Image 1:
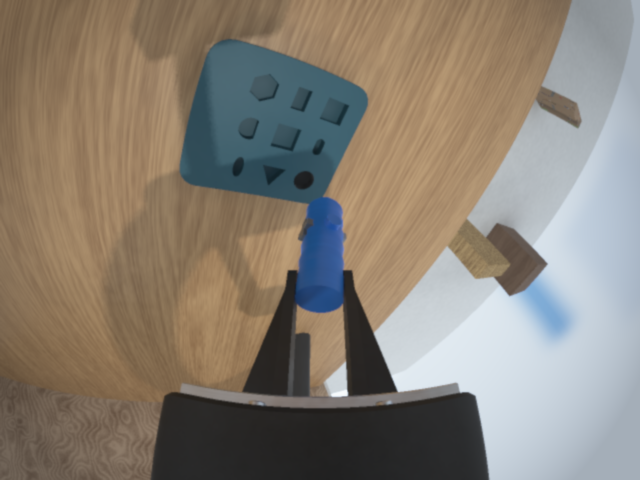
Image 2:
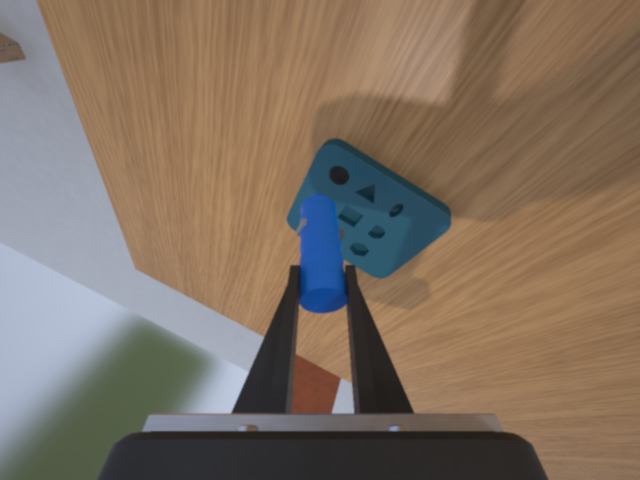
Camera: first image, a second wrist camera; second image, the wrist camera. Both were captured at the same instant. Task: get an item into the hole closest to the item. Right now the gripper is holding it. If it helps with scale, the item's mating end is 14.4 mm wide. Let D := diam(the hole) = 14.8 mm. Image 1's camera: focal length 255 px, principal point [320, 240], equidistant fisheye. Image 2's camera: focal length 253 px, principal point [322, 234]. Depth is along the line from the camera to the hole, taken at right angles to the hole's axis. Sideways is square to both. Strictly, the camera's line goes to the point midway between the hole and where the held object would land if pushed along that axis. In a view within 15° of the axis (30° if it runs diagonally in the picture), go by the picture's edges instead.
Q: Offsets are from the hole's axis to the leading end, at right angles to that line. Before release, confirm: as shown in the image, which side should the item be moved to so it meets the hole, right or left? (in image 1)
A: Left
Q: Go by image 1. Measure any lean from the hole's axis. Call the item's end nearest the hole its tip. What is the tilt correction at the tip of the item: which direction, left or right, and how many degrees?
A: Left, 19°
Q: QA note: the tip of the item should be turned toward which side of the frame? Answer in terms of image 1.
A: Left
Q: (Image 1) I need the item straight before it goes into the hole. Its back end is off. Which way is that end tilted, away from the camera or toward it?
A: Toward the camera.
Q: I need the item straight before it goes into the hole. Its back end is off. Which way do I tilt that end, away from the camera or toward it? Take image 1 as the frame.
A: Away from the camera.
